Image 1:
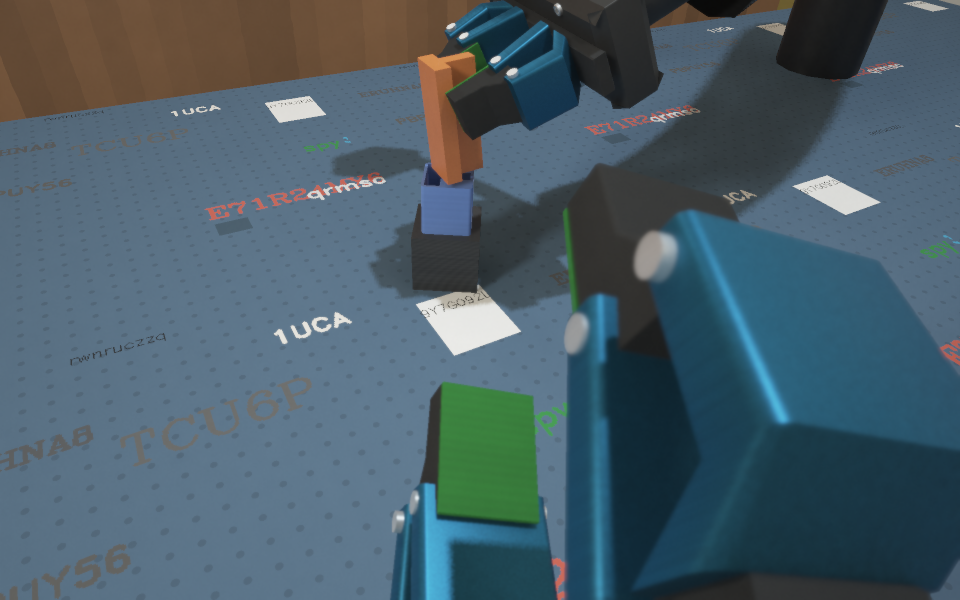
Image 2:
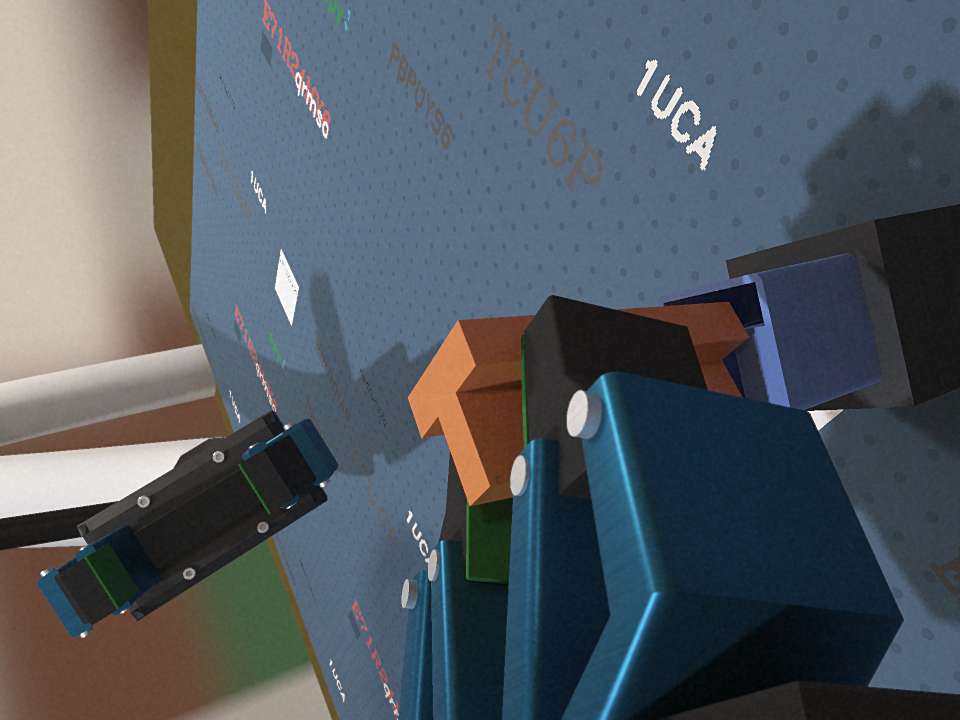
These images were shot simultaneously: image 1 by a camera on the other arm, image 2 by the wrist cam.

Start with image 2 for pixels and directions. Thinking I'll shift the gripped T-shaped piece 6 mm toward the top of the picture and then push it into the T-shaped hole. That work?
Not yet. Tilt the gripped T-shaped piece's rear end 6° toward the bottom of the picture, pivoting on its leading end. Twist it 26° clockwise, as seen from its rear end. Then make that move, and slide it straight in.

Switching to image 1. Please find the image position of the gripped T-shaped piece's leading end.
(460, 170)

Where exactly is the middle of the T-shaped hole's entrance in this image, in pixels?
(448, 175)

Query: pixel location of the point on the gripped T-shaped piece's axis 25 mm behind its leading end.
(455, 120)

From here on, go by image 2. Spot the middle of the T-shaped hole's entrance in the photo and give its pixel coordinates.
(719, 352)

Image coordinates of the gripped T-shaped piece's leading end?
(718, 386)

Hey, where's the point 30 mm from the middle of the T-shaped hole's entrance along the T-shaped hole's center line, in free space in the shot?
(587, 389)

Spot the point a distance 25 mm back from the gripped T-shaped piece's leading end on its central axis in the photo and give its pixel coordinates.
(607, 403)

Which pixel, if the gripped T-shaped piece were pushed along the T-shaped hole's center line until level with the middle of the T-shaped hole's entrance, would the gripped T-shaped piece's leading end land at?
(728, 383)

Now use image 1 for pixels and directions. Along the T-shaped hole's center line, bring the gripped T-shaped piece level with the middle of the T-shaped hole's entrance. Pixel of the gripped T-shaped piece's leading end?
(460, 175)
